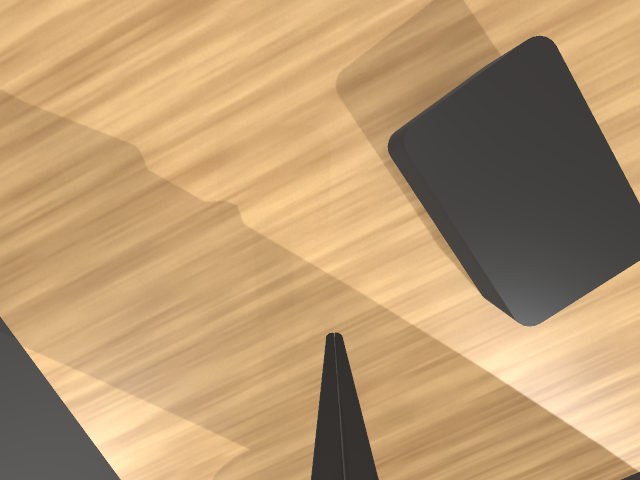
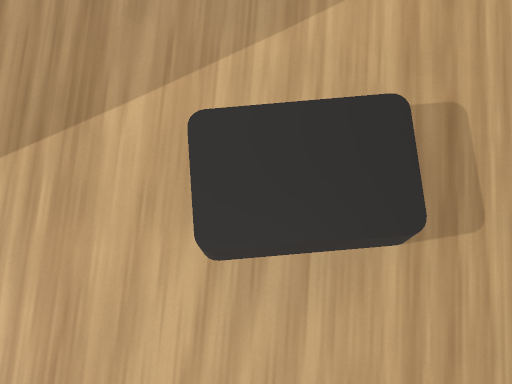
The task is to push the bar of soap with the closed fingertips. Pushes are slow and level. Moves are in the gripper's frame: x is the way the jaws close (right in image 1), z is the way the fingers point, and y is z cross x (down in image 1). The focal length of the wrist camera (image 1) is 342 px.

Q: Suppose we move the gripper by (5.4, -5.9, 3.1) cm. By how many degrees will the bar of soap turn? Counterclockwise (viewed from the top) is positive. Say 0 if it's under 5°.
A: -30
